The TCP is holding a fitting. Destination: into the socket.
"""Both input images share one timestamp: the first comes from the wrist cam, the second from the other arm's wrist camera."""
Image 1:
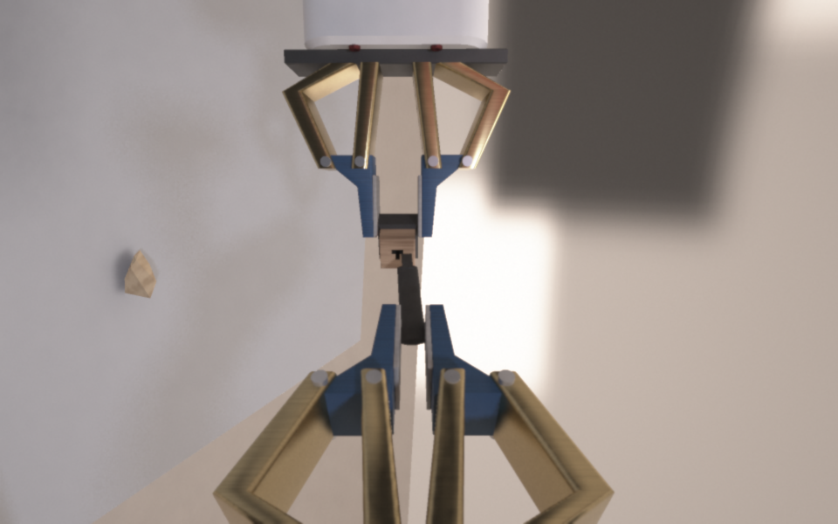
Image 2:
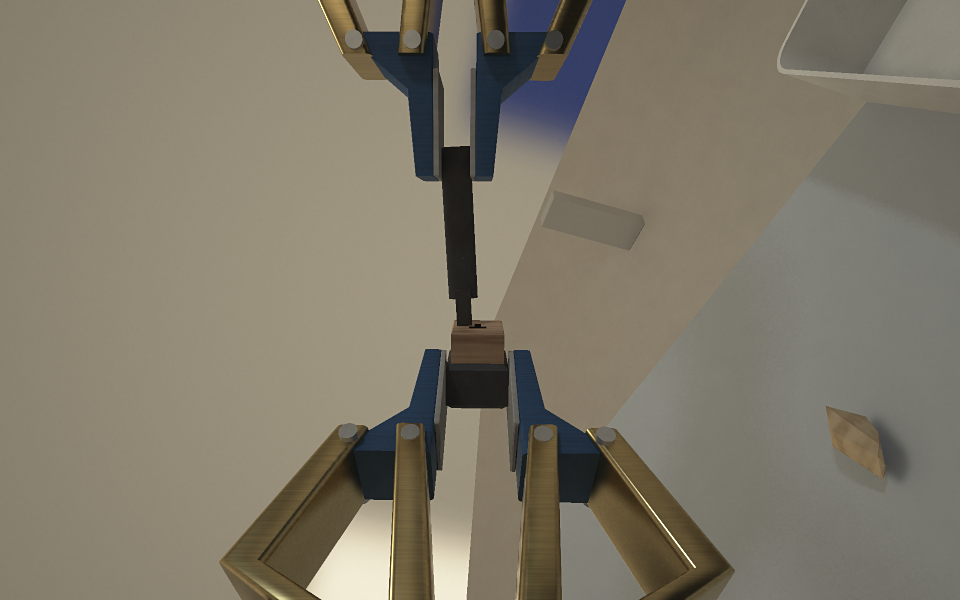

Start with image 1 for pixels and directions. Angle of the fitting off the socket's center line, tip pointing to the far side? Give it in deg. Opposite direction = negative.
1

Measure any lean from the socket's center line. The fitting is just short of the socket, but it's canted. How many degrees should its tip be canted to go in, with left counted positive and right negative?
-3°

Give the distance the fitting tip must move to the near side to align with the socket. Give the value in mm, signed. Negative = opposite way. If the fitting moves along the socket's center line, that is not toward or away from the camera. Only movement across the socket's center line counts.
1

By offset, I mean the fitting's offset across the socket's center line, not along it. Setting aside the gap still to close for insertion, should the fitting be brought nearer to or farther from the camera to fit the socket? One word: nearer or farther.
nearer
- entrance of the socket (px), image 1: [397, 254]
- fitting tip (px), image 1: [406, 257]
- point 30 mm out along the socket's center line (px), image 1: [395, 296]
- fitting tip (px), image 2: [464, 324]
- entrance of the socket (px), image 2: [477, 326]
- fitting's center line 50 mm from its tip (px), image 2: [455, 160]
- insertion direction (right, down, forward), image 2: [-0.01, 0.98, 0.20]
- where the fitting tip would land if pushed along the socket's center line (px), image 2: [464, 324]
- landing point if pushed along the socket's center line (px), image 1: [406, 257]

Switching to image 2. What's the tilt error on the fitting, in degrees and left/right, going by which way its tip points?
3° right

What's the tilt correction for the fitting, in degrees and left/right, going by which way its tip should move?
3° left
